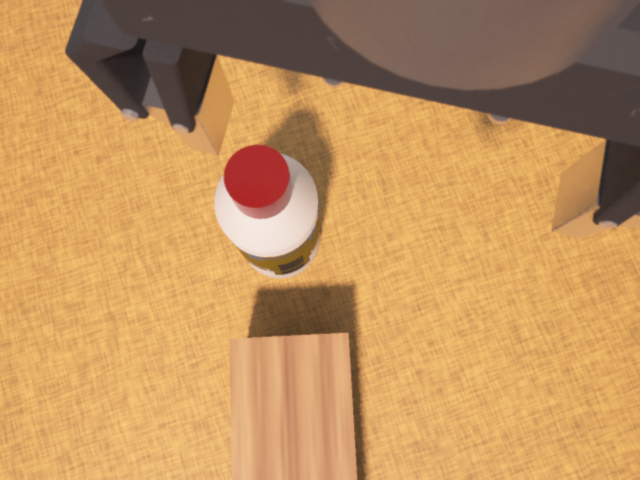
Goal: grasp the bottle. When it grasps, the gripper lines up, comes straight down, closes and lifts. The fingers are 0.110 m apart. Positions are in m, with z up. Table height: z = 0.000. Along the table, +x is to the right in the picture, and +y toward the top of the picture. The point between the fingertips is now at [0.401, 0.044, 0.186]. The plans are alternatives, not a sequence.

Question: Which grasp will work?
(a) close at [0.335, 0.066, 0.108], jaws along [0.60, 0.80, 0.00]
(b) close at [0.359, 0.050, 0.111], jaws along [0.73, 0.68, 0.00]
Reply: (b)

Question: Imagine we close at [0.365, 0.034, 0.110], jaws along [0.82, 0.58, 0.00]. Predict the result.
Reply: The fingers miss it, and close on air.

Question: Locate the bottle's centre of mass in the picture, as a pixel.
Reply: [272, 218]
